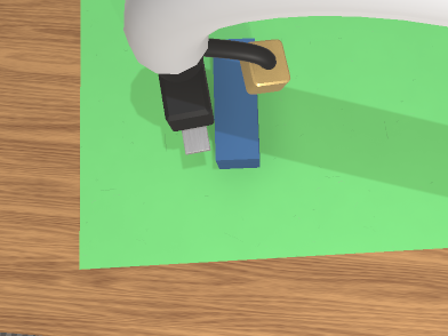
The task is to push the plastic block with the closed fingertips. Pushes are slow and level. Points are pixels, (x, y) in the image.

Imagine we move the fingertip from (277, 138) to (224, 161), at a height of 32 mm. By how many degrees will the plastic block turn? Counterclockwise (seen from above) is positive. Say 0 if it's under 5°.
-30
